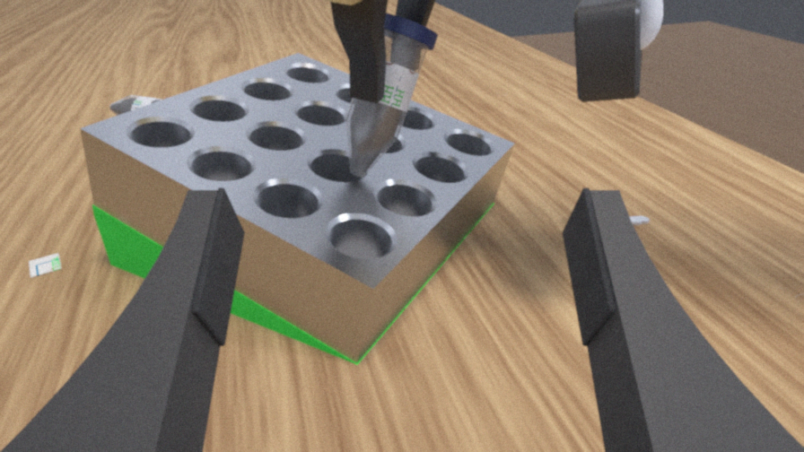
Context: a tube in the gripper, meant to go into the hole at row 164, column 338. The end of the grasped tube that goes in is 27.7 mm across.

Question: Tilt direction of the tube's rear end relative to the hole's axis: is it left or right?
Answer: Right
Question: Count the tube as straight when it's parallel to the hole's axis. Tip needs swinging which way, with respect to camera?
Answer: Away from the camera.
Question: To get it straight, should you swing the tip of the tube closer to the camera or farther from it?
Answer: farther
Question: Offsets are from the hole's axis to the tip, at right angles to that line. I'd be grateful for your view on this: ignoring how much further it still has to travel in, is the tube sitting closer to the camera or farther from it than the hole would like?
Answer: closer
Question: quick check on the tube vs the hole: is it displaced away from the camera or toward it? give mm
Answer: toward the camera, 11.2 mm
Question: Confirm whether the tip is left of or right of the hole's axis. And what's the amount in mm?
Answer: Right, 10.4 mm
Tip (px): (357, 175)
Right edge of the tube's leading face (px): (363, 177)
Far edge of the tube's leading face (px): (356, 174)
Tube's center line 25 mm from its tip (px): (372, 128)
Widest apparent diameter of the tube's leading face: 13 px
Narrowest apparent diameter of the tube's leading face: 2 px
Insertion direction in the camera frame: [-0.19, 0.78, 0.59]
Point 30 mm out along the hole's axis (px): (345, 113)
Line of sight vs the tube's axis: 82°
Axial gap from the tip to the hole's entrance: 2.6 mm
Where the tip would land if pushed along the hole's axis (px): (356, 179)
